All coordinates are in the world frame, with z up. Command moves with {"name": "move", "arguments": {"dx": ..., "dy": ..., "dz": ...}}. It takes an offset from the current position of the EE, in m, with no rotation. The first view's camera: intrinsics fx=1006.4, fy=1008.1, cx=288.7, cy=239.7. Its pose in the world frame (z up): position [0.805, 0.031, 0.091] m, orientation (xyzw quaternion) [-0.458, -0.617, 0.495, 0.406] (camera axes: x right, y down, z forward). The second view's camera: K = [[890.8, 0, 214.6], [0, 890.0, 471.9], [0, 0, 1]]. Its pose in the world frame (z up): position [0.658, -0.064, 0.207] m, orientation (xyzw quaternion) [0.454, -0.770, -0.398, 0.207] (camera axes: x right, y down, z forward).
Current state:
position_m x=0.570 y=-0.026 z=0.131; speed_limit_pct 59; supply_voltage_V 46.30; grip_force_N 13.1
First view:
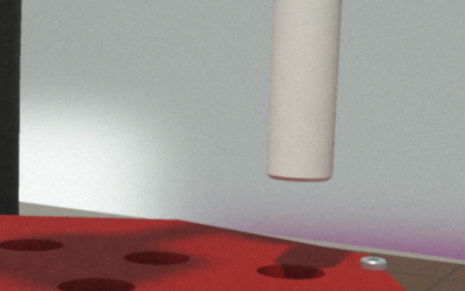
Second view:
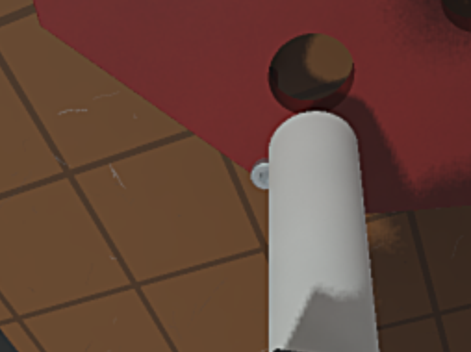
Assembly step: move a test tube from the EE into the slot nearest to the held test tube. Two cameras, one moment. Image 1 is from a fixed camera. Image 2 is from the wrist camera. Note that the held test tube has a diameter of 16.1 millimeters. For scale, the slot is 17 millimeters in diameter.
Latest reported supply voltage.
46.30 V
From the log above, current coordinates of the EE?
x=0.570 y=-0.026 z=0.131
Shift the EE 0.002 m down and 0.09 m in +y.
{"name": "move", "arguments": {"dx": 0.000, "dy": 0.090, "dz": -0.002}}
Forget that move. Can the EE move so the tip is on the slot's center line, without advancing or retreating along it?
{"name": "move", "arguments": {"dx": 0.001, "dy": -0.001, "dz": 0.000}}
